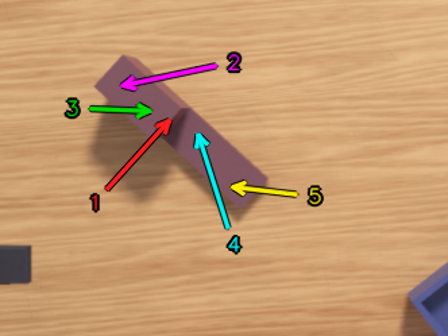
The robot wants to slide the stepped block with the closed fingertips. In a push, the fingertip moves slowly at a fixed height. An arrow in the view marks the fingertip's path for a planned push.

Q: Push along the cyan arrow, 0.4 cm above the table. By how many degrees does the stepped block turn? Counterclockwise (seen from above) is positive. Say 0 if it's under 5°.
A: 24
